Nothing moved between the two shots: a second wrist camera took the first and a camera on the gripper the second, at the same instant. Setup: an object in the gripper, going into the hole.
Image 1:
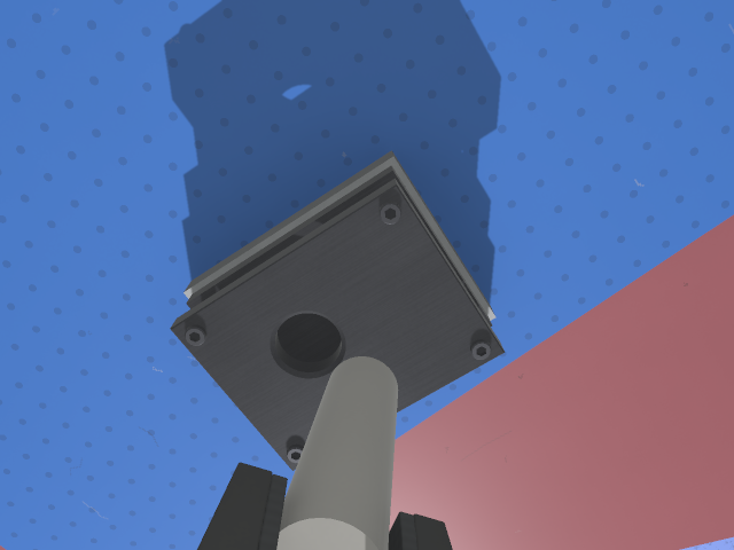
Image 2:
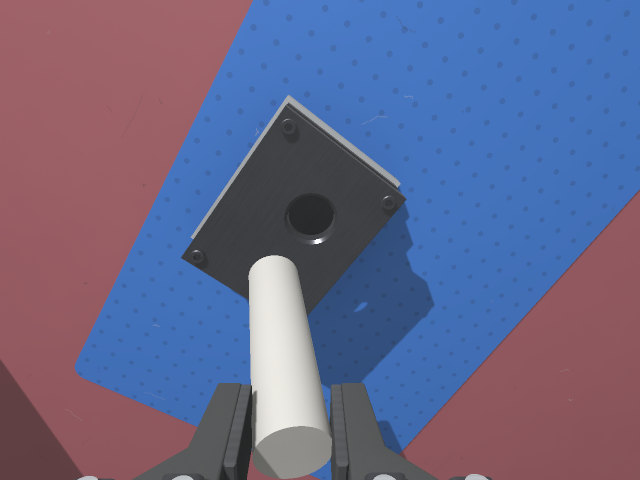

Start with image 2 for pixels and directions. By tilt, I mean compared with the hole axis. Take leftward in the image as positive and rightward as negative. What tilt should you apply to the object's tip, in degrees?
-9.0°
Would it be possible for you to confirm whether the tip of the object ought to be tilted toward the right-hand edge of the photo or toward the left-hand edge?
It ought to be tilted toward the right-hand edge.
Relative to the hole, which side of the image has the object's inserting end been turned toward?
Left
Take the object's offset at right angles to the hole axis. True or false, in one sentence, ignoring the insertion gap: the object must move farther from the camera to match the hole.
False, it must not move farther from the camera.
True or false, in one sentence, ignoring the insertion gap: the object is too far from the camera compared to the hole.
True, it is too far from the camera.
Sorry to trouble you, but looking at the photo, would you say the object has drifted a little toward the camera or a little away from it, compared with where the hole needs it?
away
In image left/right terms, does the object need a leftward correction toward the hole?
No
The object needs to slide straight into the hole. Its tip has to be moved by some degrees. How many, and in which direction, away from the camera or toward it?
6.7 degrees, away from the camera.
